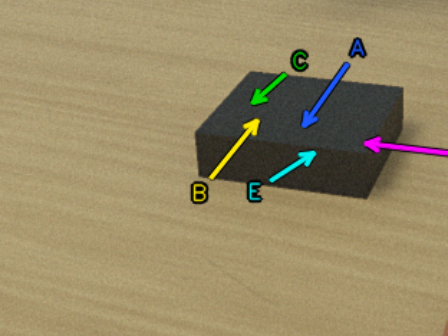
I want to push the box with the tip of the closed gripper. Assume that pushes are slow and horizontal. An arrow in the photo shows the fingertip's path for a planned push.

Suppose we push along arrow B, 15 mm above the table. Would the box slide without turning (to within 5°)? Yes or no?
No
